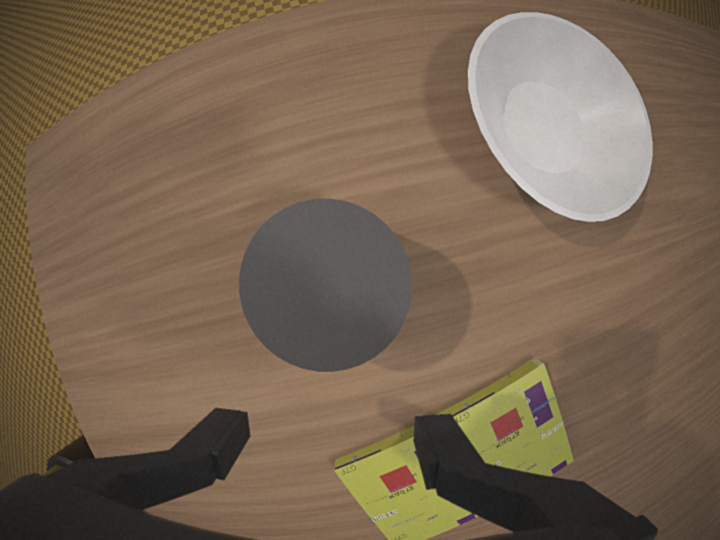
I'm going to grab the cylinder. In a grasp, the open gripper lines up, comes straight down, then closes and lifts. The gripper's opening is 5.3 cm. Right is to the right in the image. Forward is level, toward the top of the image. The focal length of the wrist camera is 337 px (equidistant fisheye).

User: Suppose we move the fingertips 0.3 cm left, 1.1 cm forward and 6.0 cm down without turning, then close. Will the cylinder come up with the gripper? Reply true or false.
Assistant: false

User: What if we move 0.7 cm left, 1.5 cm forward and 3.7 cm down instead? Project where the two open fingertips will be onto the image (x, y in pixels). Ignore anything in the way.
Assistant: (259, 347) and (386, 350)

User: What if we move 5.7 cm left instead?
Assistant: (116, 401) and (237, 422)
